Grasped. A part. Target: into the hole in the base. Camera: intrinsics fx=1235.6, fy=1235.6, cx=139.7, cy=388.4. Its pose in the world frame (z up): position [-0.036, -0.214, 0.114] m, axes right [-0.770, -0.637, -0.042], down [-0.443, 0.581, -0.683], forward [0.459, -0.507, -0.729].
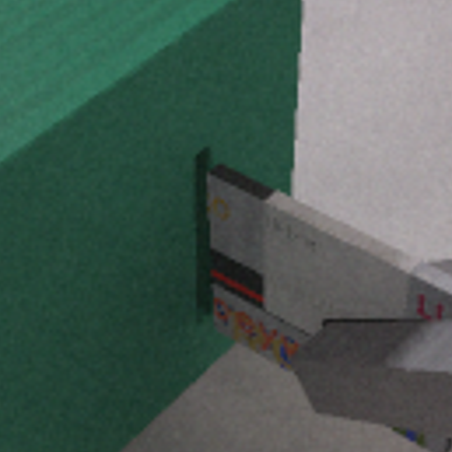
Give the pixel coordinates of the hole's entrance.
(203, 240)
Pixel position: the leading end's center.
(215, 250)
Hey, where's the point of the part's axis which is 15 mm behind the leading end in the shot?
(323, 307)
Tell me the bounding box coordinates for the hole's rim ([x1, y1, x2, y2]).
[195, 145, 210, 324]
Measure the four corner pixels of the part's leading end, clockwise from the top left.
(205, 172), (218, 162), (224, 318), (213, 328)
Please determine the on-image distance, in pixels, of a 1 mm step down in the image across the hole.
8.9
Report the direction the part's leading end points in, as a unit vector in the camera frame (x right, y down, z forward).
[-0.75, -0.46, 0.48]
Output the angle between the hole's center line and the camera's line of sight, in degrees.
62.0°
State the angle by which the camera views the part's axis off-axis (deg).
61.2°
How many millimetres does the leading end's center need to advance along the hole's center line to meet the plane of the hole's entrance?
1 mm
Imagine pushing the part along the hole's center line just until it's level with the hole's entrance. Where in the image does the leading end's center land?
(206, 245)
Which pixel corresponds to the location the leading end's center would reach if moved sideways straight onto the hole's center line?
(212, 244)
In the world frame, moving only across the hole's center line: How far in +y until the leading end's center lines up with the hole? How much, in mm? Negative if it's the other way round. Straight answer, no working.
+1
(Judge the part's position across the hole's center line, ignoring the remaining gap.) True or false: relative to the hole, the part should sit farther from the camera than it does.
False
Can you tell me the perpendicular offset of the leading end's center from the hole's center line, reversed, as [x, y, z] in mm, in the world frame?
[0.0, 0.6, 1.2]
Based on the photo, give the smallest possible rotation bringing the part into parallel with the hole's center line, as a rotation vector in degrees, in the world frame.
[0, 0, 2]
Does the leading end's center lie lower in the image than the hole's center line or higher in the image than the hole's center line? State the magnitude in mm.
0 mm
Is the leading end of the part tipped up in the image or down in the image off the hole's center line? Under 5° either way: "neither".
neither
